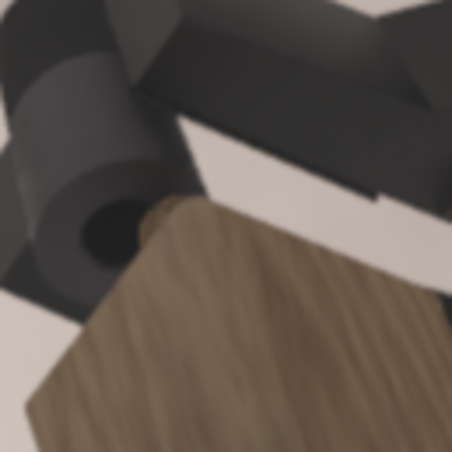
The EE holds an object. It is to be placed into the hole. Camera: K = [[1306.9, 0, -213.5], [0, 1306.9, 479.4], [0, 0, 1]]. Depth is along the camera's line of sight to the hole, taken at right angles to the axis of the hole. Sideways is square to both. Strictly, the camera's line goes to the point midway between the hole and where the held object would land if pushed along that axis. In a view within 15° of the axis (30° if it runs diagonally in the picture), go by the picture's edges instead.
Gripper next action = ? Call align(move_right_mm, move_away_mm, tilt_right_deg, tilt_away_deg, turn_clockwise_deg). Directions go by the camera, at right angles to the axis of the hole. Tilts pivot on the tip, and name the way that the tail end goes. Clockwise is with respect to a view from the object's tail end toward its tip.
align(-5.4, 1.0, 0, 0, 0)
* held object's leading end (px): (176, 226)
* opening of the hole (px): (123, 235)
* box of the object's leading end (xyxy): [139, 195, 213, 255]
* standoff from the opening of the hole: 3 mm
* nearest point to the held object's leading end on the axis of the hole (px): (127, 251)
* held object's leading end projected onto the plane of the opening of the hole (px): (170, 210)
